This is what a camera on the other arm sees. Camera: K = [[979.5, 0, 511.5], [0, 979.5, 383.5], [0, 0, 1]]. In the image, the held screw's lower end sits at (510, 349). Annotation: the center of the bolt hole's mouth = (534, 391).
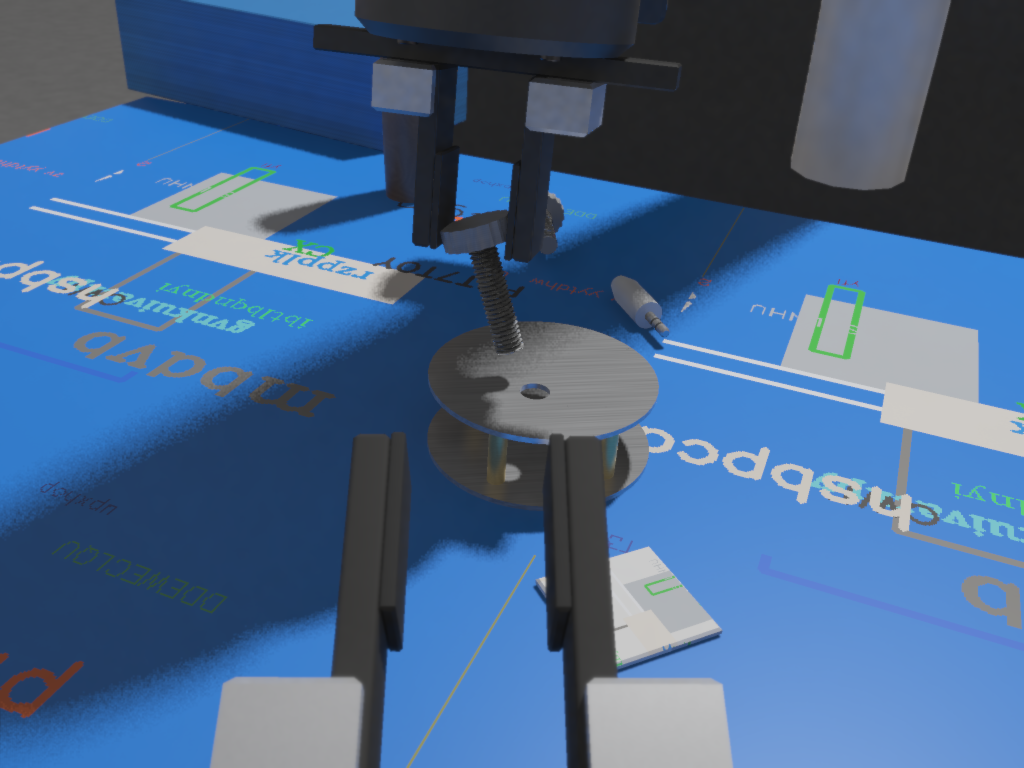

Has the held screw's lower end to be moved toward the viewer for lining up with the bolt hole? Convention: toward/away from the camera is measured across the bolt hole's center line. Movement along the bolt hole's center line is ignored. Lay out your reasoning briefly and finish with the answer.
Leading end at (510, 349), bolt hole at (534, 391)
Gap along the axis ≈ 8.7 mm
Pushed straight in, it lands at (508, 377)
Its miss has a component of 12.2 px away from the viewer
Scale that way ≈ 1.89 px/mm
Offset = 12.2 / 1.89 = 6.5 mm
Final answer: yes
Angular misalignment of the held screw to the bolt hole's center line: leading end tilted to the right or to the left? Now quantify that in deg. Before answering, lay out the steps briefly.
Leading end at (510, 349)
30 mm back along its center line: (481, 243)
If it were straight, that would be at (516, 246)
The difference has a component of 36.1 px to the left
At about 3.89 px/mm, that's 36.1 / 3.89 = 9.3 mm
Its upper end leans asin(9.3 / 30) = 18° that way, so its leading end points to the right
Final answer: 18° right
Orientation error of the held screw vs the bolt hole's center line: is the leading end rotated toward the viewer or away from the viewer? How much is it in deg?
10° toward
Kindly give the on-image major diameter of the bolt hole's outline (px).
31
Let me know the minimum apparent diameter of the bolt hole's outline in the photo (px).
16
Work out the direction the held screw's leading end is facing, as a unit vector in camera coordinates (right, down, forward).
[0.25, 0.91, 0.33]
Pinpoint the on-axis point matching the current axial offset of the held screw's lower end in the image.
(537, 363)
